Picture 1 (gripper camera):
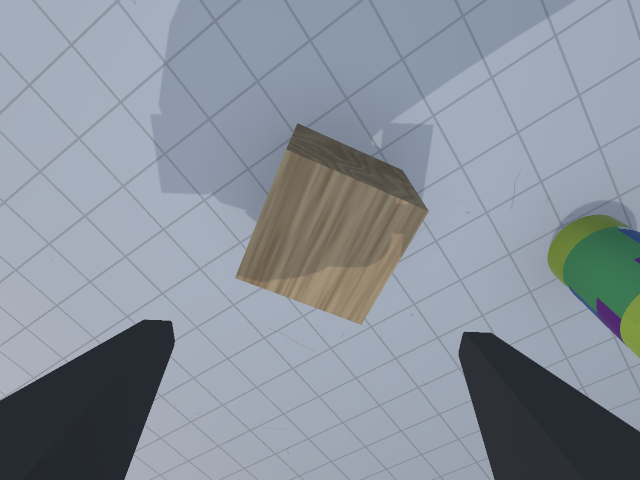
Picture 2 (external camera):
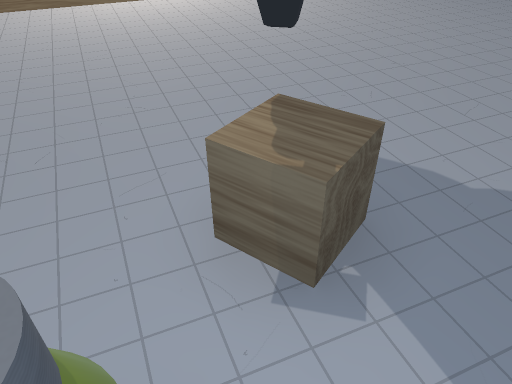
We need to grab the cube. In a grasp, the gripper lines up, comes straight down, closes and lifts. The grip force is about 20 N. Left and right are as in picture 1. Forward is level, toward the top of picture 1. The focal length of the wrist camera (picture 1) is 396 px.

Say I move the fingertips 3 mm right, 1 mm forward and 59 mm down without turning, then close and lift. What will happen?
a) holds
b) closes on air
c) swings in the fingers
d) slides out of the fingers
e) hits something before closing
a

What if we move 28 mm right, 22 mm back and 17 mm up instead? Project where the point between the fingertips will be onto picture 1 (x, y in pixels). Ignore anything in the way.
(431, 454)

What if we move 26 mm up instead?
(313, 421)

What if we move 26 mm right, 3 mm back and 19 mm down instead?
(405, 304)

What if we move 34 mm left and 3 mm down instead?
(191, 327)

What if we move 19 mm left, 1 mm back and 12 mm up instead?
(235, 370)

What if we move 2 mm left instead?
(308, 336)

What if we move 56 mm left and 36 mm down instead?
(155, 266)

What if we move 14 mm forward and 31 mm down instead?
(319, 235)
